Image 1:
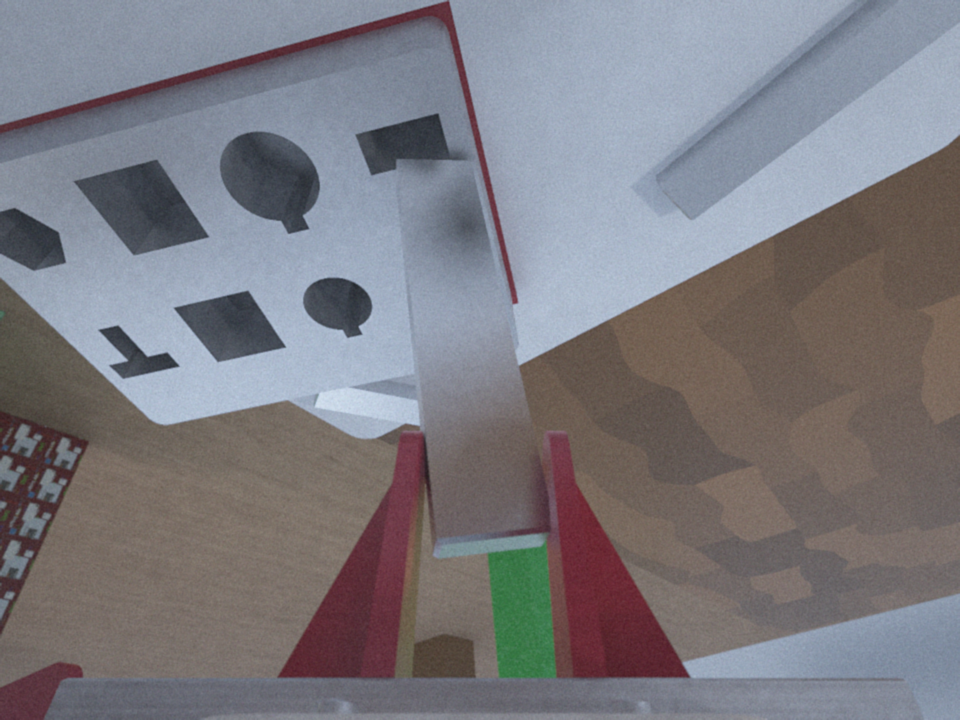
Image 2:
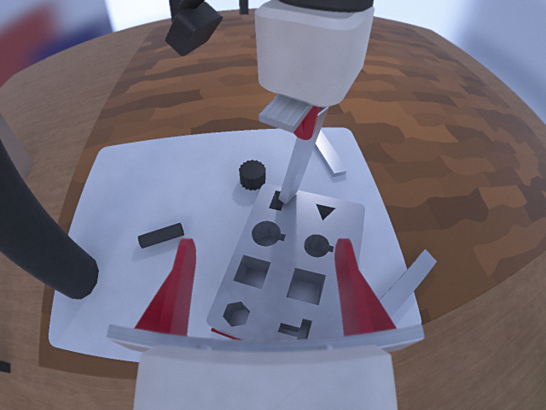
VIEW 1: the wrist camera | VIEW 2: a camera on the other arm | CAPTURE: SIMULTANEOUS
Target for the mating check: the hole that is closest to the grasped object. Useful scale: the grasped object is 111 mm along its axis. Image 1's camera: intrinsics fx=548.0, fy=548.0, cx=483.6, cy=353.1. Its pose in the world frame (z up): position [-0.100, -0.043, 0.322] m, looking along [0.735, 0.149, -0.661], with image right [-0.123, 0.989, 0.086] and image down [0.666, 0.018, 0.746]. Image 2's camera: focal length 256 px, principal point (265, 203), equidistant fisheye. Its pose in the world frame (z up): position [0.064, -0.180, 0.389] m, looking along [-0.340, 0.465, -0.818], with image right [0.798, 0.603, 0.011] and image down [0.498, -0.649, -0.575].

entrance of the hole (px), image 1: (403, 145)
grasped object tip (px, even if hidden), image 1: (432, 172)
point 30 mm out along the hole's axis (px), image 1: (399, 195)
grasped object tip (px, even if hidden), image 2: (287, 196)
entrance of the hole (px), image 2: (278, 200)
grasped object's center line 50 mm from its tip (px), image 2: (299, 163)
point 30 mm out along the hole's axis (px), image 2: (277, 181)
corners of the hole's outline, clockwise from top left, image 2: (275, 190), (287, 192), (280, 211), (268, 208)
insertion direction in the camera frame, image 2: [0.06, 0.59, 0.80]
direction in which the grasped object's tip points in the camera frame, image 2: [-0.14, 0.57, 0.81]
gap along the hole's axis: 2.7 mm
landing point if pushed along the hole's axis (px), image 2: (287, 197)
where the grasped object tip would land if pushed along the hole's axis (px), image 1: (432, 168)
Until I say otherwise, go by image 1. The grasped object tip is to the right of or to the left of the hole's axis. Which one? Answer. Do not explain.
right
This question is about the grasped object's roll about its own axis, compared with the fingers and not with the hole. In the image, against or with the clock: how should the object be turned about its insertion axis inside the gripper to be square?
against the clock
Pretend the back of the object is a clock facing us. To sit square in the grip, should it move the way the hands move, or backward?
It should move backward, 7.9°.
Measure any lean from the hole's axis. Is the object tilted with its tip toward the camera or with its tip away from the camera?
It's tilted 9.7° with its tip toward the camera.
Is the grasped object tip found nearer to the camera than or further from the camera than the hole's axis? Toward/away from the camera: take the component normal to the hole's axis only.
further
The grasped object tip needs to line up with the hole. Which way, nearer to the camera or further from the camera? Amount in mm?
nearer, 6.3 mm
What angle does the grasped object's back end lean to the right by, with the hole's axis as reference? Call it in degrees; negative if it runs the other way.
6.1
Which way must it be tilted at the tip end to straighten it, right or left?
right
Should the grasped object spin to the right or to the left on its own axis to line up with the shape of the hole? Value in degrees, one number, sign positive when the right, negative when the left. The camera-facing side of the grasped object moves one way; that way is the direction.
-19.2
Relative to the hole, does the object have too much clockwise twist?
Yes.
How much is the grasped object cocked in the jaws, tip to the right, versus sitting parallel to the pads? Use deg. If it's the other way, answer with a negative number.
-8.9
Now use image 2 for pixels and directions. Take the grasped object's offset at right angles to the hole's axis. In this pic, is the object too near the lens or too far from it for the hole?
Too far
